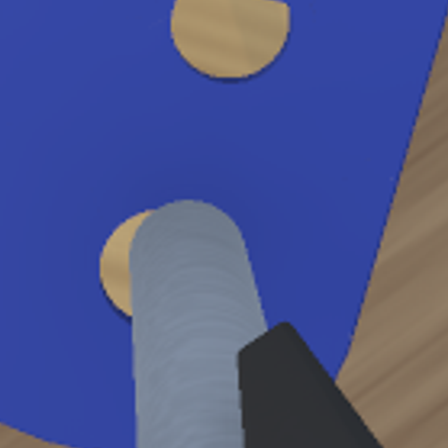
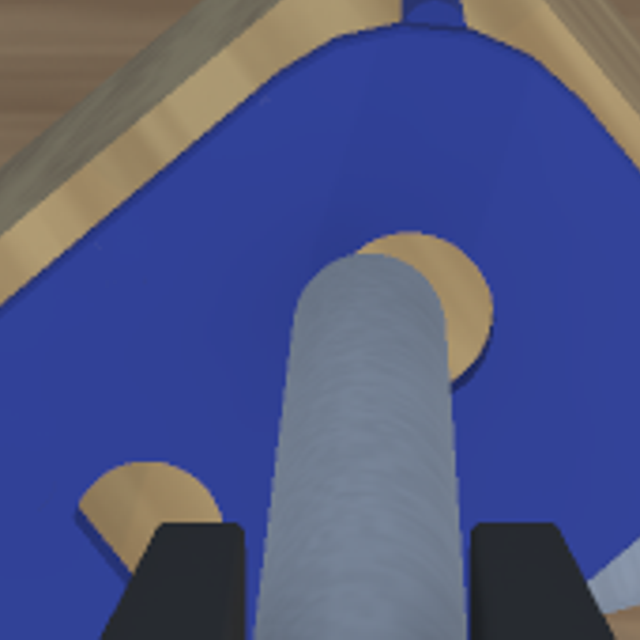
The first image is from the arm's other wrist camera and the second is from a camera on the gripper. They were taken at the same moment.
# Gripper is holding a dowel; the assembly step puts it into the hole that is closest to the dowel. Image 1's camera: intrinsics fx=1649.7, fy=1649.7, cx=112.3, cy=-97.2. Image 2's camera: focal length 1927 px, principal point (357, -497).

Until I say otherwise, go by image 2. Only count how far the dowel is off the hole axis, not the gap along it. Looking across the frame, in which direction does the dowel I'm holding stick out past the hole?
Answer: To the left.
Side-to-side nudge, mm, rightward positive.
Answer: 3 mm
